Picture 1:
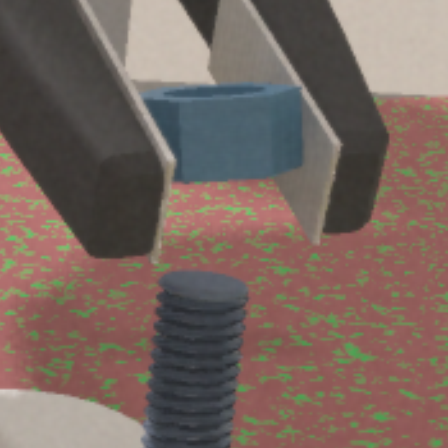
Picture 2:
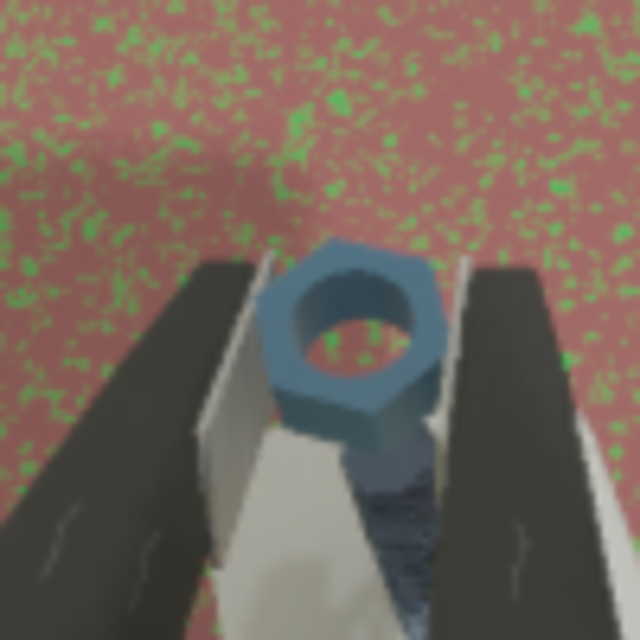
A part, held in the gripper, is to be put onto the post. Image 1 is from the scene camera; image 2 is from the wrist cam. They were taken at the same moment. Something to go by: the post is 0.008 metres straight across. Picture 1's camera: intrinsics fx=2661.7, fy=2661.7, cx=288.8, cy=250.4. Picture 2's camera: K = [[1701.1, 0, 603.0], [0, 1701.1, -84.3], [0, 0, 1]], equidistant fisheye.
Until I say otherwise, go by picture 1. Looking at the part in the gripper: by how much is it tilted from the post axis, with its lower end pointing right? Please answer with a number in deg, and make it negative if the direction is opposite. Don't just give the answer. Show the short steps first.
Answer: Lower end at [218, 172]
10 mm back along its center line: [212, 53]
If it were straight, that would be at [231, 55]
The difference has a component of 19.6 px left
At about 12.04 px/mm, that's 19.6 / 12.04 = 1.6 mm
Its top leans asin(1.6 / 10) = 9° that way, so its lower end points right
Final answer: 9
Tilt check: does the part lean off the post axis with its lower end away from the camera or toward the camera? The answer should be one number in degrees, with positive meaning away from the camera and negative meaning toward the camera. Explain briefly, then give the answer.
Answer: If it were straight, the part would be seen about 77° from end-on
It's seen about 83° from end-on
Its top leans 83 - 77 = 6° away from the camera, so its lower end points toward the camera
Final answer: -6
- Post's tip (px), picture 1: [204, 282]
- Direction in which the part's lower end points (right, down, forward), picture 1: [0.05, 0.99, 0.16]
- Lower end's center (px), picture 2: [362, 371]
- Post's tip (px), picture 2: [388, 450]
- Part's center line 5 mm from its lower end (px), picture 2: [354, 335]
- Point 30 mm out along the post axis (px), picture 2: [301, 172]
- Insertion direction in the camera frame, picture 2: [0.10, 0.81, 0.58]
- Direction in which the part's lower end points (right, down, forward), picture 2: [-0.01, 0.71, 0.70]
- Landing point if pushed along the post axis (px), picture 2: [387, 449]
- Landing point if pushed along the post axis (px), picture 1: [205, 282]
